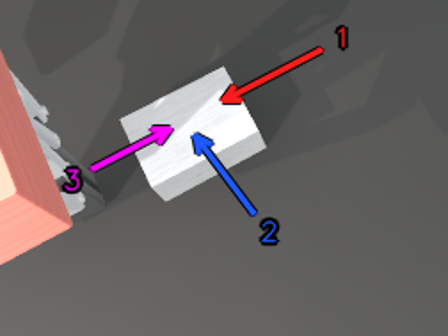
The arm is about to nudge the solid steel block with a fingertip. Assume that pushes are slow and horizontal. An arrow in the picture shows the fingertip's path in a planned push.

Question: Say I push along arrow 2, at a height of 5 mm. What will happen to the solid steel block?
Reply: It slides along with almost no turn.
